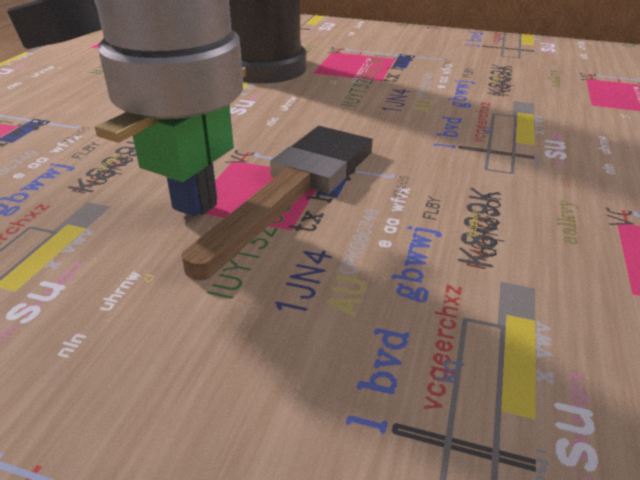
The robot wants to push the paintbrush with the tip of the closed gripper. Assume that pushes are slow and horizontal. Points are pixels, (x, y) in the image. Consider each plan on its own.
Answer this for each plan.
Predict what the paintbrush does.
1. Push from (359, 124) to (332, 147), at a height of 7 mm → It slides along with almost no turn.
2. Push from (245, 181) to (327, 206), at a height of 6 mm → It slides, and turns counterclockwise by about 35° (seen from above).
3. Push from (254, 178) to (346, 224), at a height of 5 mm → It slides, and turns counterclockwise by about 40° (seen from above).
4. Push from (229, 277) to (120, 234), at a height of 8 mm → It slides, and turns clockwise by about 30° (seen from above).
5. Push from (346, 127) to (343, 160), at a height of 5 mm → It slides, and turns clockwise by about 10° (seen from above).
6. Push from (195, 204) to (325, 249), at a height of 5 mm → It slides, and turns counterclockwise by about 40° (seen from above).
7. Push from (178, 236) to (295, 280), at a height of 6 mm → It slides, and turns counterclockwise by about 35° (seen from above).
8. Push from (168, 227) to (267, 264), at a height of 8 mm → It slides, and turns counterclockwise by about 25° (seen from above).
